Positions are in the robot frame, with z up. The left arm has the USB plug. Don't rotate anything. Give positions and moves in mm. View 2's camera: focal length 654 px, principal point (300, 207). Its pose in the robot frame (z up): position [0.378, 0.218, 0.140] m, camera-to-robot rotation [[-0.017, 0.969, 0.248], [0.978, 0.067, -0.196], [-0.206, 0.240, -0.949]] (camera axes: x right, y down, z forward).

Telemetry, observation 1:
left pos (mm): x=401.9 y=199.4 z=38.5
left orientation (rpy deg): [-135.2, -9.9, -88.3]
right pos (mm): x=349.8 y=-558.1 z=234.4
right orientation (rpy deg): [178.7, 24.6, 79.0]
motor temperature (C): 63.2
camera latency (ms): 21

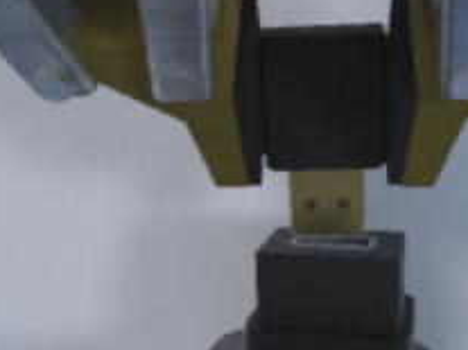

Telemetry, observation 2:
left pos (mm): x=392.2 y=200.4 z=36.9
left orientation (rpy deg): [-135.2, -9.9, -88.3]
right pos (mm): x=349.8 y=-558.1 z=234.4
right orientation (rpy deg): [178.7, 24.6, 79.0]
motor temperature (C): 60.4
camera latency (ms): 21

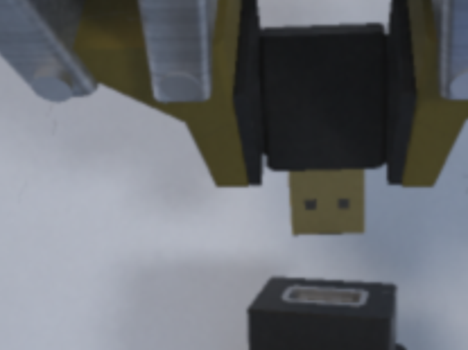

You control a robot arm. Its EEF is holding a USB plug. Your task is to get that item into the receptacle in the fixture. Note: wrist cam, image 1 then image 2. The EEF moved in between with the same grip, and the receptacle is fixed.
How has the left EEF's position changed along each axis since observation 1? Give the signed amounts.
x=-9.7 y=1.0 z=-1.6
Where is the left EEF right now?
x=392.2 y=200.4 z=36.9
